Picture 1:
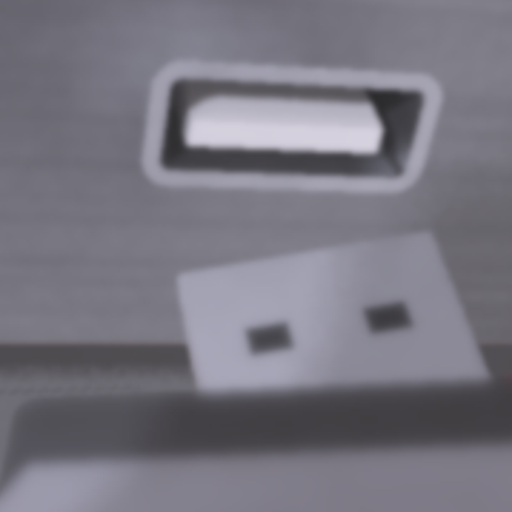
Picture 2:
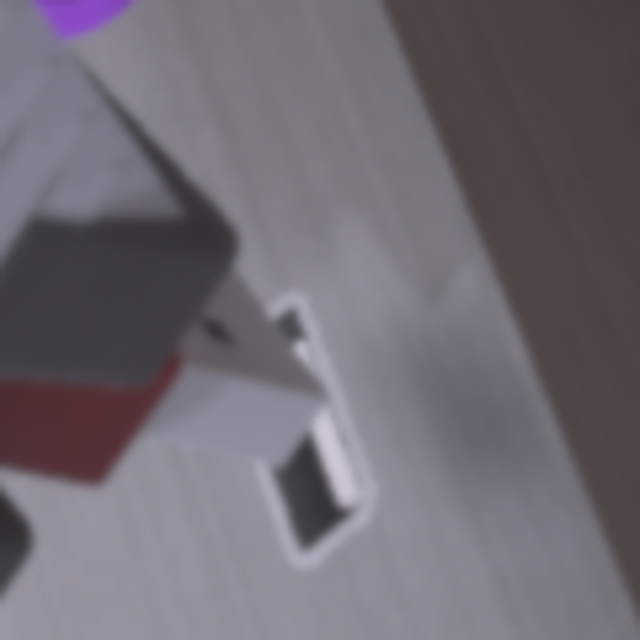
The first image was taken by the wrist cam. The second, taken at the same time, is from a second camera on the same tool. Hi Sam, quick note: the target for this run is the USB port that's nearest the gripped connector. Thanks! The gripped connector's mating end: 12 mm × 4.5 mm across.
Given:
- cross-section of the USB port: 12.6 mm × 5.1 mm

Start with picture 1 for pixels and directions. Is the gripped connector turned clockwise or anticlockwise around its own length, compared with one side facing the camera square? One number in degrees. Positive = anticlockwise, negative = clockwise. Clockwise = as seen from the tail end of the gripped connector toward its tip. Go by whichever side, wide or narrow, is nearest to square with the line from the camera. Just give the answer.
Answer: -9.2
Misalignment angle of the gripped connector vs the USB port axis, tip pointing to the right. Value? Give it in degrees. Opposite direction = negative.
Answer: 1.8
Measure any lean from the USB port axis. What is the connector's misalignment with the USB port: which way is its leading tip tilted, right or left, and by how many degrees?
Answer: Right, 1.8 degrees
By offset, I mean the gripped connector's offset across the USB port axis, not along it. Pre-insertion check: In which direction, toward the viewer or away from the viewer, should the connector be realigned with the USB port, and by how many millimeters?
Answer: Toward the viewer, 4 mm
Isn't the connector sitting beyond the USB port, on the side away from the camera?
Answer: Yes
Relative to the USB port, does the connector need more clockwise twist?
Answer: Yes.
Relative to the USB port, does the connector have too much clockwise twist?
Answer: No.
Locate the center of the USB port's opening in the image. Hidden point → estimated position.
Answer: (293, 130)
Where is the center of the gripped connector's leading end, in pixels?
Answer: (307, 287)
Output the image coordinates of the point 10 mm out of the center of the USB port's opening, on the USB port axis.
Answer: (341, 256)
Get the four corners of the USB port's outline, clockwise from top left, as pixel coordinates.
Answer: (170, 76), (428, 89), (403, 179), (157, 170)
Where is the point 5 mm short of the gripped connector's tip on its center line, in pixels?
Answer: (328, 356)
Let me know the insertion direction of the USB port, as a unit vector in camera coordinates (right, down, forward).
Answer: [-0.23, -0.73, 0.65]
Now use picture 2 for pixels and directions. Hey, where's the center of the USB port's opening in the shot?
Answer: (298, 428)
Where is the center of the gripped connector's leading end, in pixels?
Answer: (250, 355)
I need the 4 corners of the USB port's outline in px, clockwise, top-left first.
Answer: (231, 359), (294, 301), (369, 501), (302, 558)
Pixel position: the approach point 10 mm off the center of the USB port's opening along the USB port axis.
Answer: (152, 389)
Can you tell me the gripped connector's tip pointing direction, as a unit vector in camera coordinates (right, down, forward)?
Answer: [0.64, 0.14, 0.75]
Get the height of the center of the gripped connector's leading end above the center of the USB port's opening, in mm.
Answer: 7
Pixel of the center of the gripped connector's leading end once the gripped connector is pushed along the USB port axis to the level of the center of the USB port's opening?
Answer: (351, 384)
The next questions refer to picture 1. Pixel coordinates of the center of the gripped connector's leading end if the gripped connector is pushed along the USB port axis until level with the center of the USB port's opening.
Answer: (276, 199)
